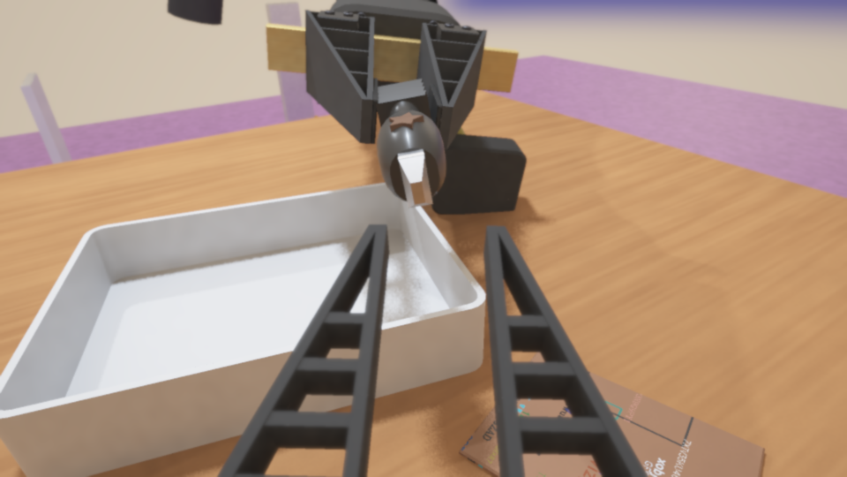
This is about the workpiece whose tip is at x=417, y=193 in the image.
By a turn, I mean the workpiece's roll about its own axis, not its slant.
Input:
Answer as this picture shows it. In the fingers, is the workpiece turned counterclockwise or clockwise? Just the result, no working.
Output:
counterclockwise
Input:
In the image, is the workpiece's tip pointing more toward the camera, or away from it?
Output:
toward
